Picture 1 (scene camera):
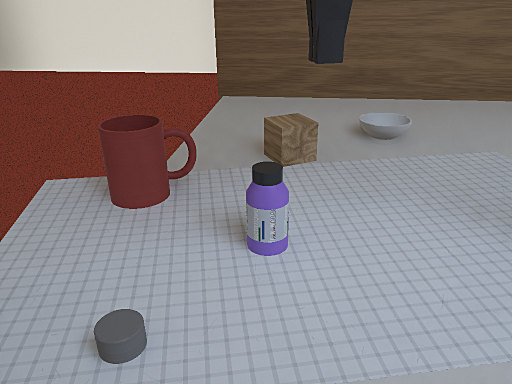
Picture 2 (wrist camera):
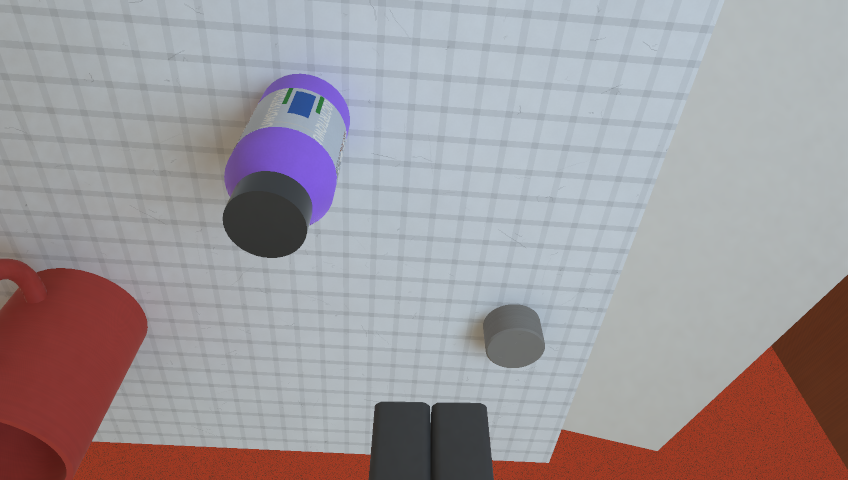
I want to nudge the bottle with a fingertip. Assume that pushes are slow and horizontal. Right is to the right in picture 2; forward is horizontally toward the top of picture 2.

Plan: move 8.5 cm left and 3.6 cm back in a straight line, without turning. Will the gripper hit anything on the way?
No.
